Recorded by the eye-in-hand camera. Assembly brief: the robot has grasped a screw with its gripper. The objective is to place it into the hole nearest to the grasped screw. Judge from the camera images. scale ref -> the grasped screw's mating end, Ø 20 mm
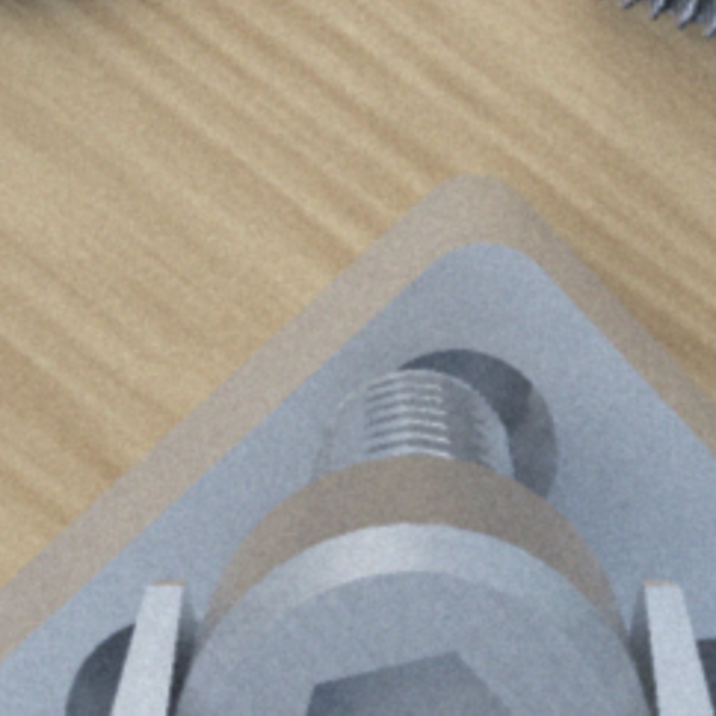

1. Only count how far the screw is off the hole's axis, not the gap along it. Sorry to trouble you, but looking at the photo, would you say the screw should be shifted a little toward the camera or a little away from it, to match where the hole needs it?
away
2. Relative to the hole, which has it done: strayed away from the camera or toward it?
toward
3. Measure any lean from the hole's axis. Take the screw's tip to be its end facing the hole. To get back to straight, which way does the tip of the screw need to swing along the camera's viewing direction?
Toward the camera
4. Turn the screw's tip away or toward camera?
toward
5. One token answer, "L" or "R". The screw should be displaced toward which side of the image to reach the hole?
R
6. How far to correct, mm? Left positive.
-4.1 mm
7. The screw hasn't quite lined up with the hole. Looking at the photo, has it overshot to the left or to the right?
It has overshot to the left.
